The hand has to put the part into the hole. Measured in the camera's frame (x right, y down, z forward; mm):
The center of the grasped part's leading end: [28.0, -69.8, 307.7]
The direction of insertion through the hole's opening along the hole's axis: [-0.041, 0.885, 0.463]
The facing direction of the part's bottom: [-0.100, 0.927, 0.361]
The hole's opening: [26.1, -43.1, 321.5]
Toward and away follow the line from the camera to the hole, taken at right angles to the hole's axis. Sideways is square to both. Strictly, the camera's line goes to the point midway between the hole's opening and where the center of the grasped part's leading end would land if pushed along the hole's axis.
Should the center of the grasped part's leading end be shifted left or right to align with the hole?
left

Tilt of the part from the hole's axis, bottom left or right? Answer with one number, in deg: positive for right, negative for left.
-3

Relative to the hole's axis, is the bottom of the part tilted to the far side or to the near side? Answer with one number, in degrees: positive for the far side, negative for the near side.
-7
